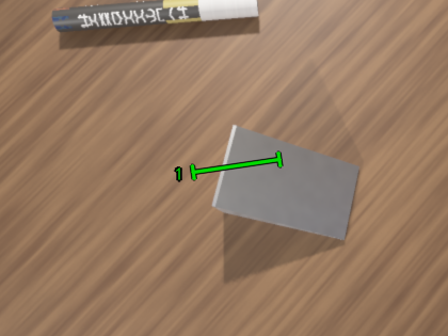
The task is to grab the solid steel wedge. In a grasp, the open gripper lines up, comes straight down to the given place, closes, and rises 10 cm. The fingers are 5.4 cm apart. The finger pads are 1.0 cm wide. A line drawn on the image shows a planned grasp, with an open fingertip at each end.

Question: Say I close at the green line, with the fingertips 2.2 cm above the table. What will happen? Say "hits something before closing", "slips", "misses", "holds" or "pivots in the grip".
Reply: hits something before closing
